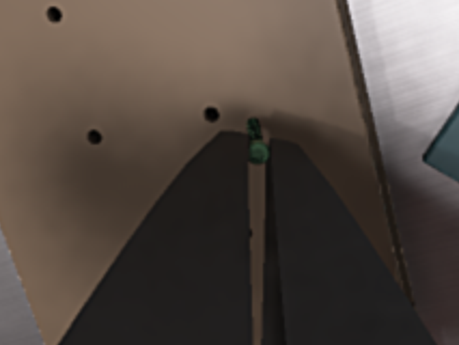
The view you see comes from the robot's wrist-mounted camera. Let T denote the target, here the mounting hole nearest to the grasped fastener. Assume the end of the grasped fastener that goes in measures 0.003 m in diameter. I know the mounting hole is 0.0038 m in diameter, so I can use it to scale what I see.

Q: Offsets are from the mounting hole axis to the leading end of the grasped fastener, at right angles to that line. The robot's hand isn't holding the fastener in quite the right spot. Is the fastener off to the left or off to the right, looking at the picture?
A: It's off to the right.

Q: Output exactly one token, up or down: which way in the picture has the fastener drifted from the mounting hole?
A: down

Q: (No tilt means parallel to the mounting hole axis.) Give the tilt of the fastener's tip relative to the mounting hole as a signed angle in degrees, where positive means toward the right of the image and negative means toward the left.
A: -15.2°

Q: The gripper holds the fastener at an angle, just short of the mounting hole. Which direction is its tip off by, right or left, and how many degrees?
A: Left, 15.2 degrees
